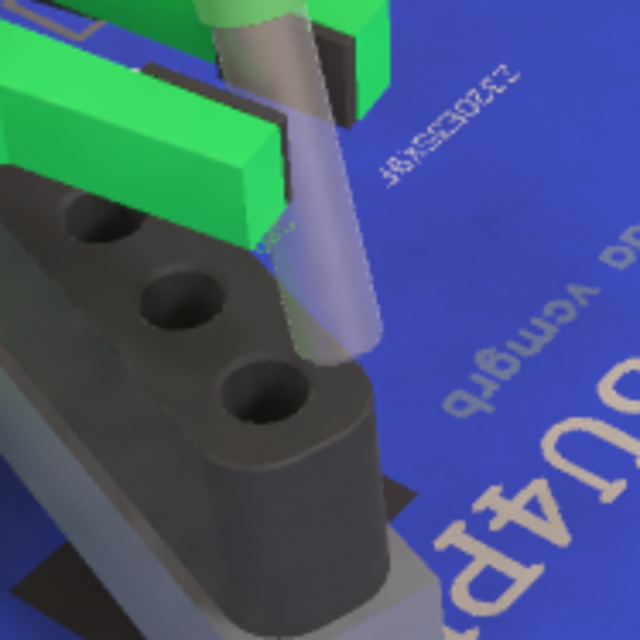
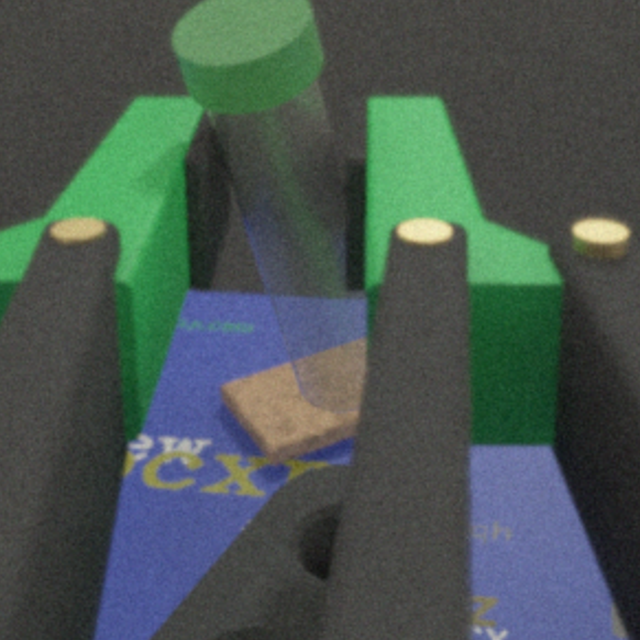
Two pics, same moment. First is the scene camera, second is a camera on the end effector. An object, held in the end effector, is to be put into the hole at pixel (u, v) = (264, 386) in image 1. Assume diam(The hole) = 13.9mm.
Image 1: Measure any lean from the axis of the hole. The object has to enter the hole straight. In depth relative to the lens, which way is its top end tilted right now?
Away from the lens

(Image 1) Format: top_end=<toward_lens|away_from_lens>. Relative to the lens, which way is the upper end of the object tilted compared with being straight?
top_end=away_from_lens

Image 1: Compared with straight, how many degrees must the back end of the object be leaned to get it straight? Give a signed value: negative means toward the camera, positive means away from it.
-15°

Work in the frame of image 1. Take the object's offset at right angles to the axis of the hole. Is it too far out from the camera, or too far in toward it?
Too far in toward the camera, 9.1 mm.

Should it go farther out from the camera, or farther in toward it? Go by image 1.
Farther out from the camera, 9.1 mm.

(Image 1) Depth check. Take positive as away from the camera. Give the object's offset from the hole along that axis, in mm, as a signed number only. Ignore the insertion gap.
-9.1

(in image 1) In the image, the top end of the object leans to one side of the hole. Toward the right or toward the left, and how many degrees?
Toward the left, 7°

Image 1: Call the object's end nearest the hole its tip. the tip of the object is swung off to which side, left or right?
right

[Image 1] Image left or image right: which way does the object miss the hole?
Image right

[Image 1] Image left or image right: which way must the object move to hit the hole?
Image left
